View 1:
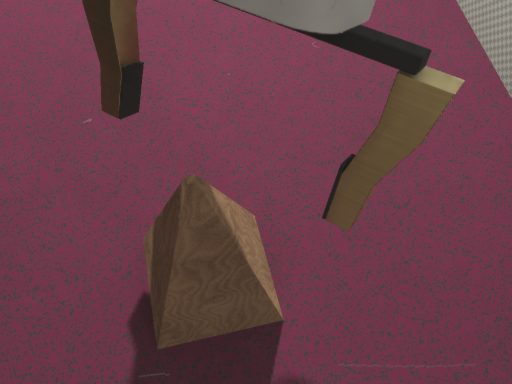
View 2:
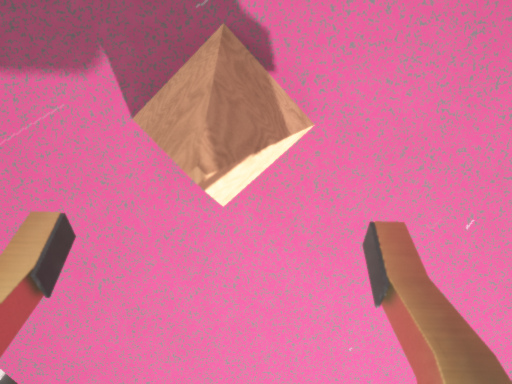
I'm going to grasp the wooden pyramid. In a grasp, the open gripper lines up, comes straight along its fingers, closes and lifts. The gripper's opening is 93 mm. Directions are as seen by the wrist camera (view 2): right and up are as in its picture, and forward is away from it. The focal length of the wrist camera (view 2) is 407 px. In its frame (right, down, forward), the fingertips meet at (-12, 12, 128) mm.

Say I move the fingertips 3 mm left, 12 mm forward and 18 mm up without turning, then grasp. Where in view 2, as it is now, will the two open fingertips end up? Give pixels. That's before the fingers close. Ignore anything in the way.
(77, 170) and (346, 178)

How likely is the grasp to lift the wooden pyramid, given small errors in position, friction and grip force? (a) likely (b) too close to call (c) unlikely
c
